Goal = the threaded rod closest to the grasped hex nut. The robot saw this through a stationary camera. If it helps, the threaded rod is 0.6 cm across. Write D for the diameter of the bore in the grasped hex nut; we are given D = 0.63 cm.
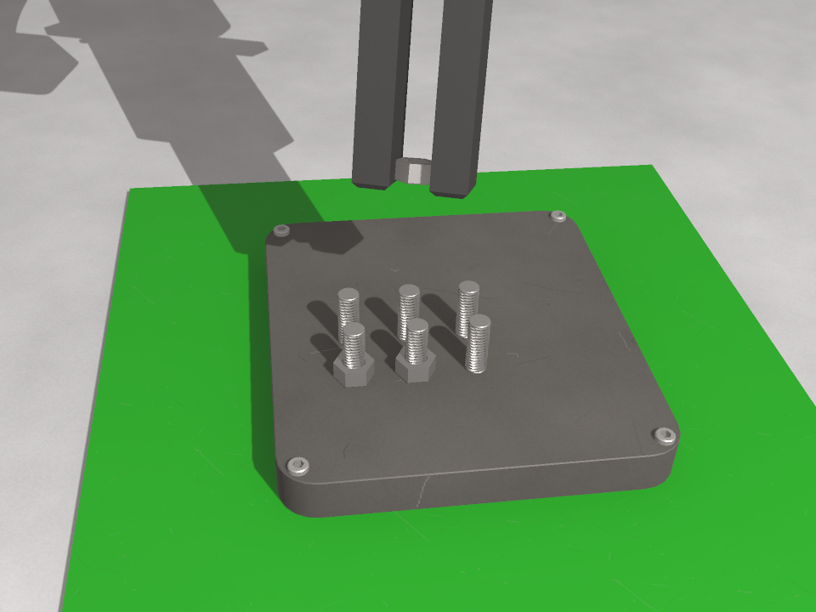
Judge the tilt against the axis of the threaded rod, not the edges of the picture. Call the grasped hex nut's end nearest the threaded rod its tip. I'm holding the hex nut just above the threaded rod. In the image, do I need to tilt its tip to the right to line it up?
Yes
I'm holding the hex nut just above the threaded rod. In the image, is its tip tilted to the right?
No
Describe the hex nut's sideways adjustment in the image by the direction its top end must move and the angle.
Left, 3°
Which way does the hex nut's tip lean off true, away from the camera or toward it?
Toward
